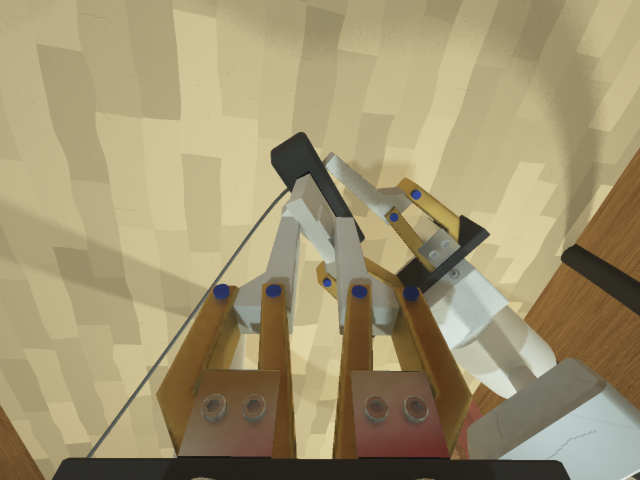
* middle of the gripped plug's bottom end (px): (321, 205)
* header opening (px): (320, 203)
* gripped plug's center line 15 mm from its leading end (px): (316, 224)
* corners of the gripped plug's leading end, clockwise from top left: (296, 179), (309, 173), (342, 228), (330, 232)
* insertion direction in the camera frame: [-0.16, -0.51, 0.85]
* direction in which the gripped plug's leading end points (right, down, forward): [0.12, -0.63, 0.77]
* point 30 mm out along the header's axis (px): (332, 235)
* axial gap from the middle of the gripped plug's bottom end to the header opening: 1.8 mm
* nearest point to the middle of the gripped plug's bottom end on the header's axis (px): (320, 204)
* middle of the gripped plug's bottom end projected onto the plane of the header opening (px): (320, 203)
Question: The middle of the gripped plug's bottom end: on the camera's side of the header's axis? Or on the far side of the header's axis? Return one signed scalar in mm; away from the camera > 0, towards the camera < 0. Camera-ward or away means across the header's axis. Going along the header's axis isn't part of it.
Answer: 0.0
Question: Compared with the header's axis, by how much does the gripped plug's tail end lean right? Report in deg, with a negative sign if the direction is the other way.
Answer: -18
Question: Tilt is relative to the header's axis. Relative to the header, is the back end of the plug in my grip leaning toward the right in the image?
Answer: No
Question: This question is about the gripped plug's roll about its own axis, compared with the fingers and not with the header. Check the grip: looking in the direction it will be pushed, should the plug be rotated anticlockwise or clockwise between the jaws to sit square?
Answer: It should be rotated clockwise between the jaws.
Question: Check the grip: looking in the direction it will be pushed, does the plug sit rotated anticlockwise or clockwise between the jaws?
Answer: It sits rotated anticlockwise between the jaws.
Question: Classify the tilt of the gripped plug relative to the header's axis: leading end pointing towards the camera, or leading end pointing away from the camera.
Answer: towards
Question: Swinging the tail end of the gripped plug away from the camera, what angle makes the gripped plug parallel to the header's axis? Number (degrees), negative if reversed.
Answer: -3
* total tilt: 18 degrees
